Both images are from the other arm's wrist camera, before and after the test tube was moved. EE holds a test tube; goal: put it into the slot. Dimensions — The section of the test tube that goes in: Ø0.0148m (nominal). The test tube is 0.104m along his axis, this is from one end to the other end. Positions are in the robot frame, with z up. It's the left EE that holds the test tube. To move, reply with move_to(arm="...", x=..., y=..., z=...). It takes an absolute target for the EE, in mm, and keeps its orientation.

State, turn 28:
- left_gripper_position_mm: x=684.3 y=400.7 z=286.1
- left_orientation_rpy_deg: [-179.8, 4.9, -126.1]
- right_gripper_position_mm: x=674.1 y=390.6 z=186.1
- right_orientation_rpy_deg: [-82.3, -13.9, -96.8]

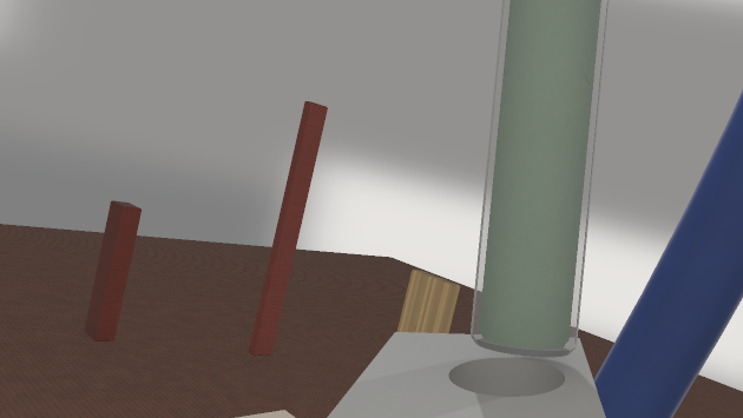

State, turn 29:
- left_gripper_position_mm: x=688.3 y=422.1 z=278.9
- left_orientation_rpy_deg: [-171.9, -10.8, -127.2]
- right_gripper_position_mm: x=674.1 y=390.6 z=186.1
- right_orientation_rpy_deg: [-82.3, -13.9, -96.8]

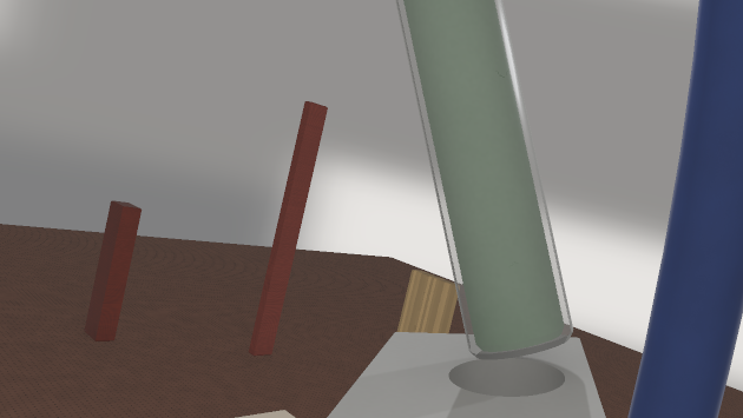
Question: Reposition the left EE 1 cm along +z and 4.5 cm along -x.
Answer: move_to(arm="left", x=643.3, y=422.1, z=288.9)
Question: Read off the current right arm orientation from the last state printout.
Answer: [-82.3, -13.9, -96.8]
